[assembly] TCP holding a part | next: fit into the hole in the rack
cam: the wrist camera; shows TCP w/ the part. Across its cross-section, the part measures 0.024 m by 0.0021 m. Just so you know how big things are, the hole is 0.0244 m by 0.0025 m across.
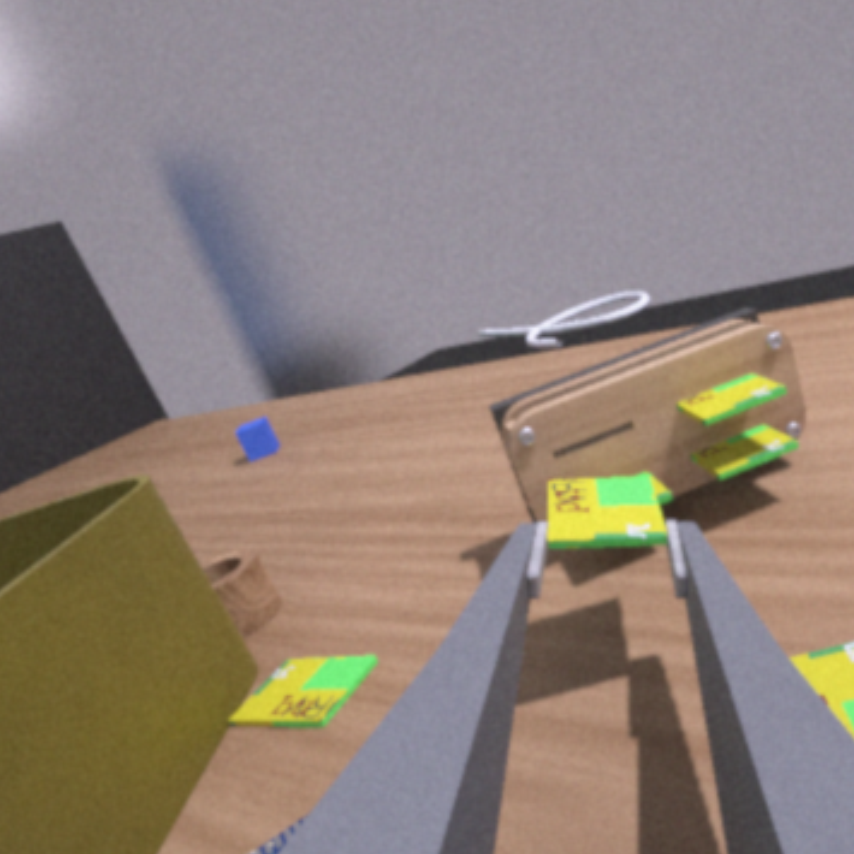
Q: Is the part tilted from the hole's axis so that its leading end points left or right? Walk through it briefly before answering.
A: Leading end at (599, 482)
30 mm back along its center line: (607, 538)
If it were straight, that would be at (639, 527)
The difference has a component of 30.8 px left
At about 4.76 px/mm, that's 30.8 / 4.76 = 6.5 mm
Its rear end leans asin(6.5 / 30) = 13° that way, so its leading end points right
Answer: right
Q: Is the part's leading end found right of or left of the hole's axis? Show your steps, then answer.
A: Leading end at (599, 482), hole at (593, 440)
Gap along the axis ≈ 32.1 mm
Pushed straight in, it lands at (568, 447)
Its miss has a component of 25.8 px left
Scale that way ≈ 3.48 px/mm
Offset = 25.8 / 3.48 = 7.4 mm
Answer: left
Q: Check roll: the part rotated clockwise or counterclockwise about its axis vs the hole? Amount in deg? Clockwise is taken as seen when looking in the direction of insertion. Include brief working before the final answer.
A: Across its leading end, its midline runs from (549, 483) to (649, 480)
Matched to the hole, that would run from (551, 496) to (647, 467)
So it's rolled about 16° clockwise
Answer: clockwise, 16°
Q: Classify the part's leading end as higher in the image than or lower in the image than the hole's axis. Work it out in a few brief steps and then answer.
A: Leading end at (599, 482), hole at (593, 440)
Gap along the axis ≈ 32.1 mm
Pushed straight in, it lands at (568, 447)
Its miss has a component of 5.7 px down in the image
Scale that way ≈ 3.46 px/mm
Offset = 5.7 / 3.46 = 1.6 mm
Answer: lower
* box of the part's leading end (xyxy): [548, 476, 649, 487]
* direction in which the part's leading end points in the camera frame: [-0.02, -0.37, 0.93]
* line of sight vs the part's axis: 22°
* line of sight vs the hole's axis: 21°
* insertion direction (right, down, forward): [-0.24, -0.30, 0.92]
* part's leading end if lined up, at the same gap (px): (629, 473)
